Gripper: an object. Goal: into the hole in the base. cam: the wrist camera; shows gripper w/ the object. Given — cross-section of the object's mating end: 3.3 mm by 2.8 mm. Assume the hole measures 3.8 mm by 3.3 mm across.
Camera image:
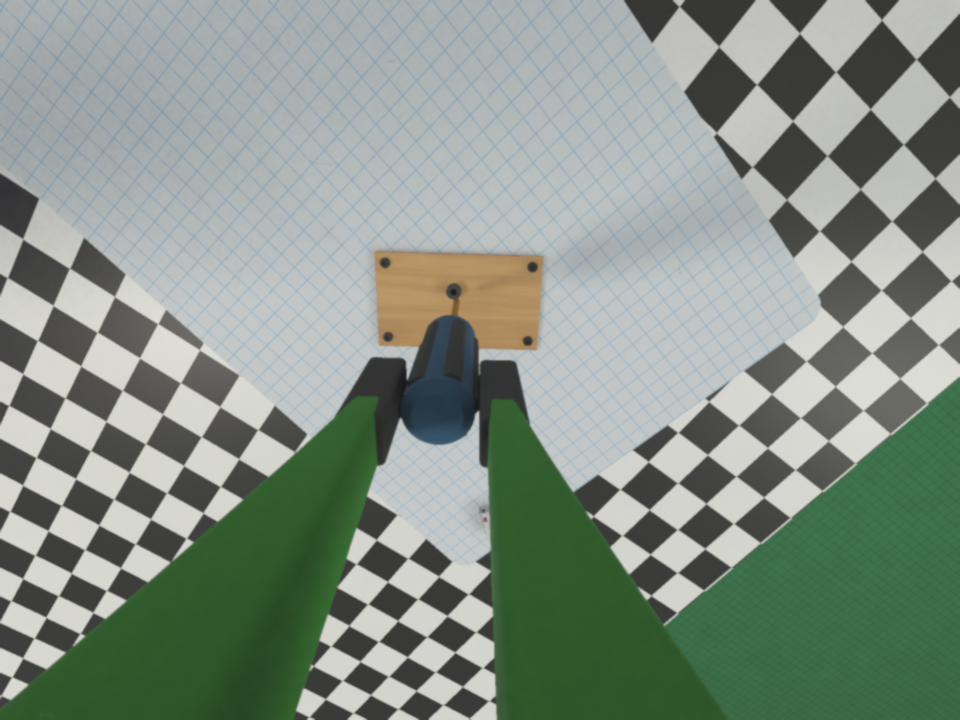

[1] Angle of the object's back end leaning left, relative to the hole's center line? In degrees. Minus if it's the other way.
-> -1
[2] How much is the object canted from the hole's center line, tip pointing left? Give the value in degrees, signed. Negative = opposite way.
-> 1
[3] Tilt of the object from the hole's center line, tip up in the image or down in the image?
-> Up
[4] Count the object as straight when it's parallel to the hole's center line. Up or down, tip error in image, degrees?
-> Up 3°
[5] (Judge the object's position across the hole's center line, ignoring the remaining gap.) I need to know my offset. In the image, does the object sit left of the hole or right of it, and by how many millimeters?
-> Right of it, 2.3 mm
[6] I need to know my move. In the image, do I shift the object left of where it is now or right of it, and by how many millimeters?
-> Left of it, 2.3 mm
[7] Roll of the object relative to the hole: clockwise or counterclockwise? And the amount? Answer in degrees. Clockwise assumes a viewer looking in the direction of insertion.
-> Hard to tell from this view: somewhere between 16 deg clockwise and 22 deg counterclockwise. I'd look again from closer, or from another side.
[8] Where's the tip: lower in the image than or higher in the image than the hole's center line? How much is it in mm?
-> 2.2 mm lower
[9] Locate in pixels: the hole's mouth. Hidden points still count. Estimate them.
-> (453, 292)
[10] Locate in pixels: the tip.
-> (456, 300)
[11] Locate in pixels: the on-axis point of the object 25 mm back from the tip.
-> (454, 314)
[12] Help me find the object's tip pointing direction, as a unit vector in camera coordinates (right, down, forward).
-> [-0.01, -0.37, 0.93]
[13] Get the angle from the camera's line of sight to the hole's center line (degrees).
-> 11
